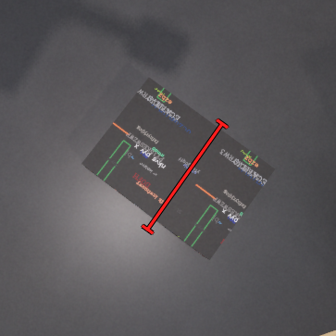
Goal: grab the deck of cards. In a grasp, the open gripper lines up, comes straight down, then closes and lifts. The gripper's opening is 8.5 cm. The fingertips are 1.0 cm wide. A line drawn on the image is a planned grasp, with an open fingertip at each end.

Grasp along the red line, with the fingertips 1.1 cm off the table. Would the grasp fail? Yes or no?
No
